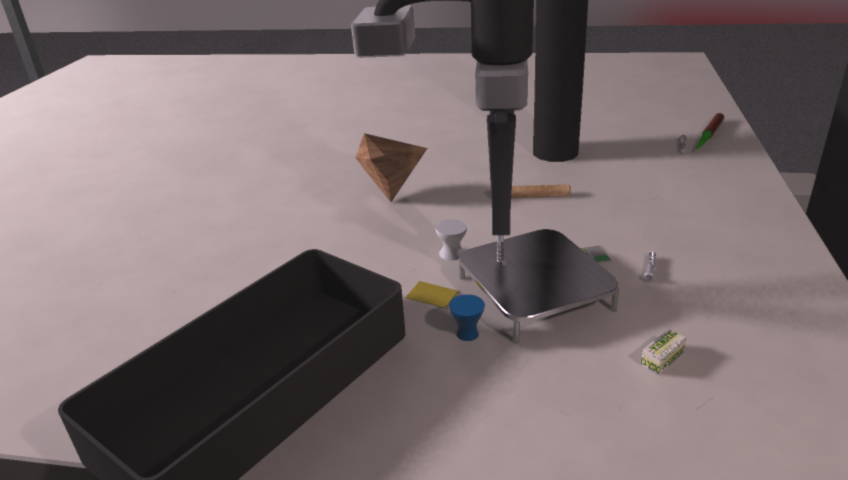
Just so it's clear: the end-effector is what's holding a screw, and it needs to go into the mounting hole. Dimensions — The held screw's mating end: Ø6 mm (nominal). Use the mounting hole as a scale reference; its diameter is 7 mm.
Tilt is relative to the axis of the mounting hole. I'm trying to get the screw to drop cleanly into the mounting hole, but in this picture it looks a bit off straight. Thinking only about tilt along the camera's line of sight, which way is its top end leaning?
Toward the camera
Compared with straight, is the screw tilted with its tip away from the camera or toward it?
It's tilted with its tip away from the camera.
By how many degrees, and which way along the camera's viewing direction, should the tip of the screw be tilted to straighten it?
7° toward the camera
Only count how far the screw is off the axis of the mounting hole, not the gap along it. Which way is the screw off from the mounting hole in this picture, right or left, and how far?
Left, 2.6 mm
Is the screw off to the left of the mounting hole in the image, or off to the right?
It's off to the left.
